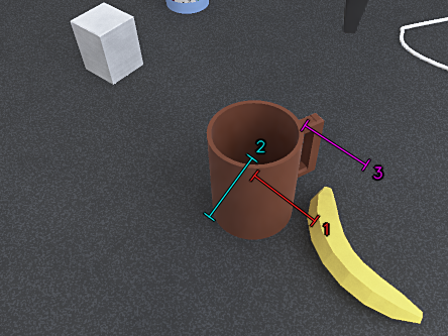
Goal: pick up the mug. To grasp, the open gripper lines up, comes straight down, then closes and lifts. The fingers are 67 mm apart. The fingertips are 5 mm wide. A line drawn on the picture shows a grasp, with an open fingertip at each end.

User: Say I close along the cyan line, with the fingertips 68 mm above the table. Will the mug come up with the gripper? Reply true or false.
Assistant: true
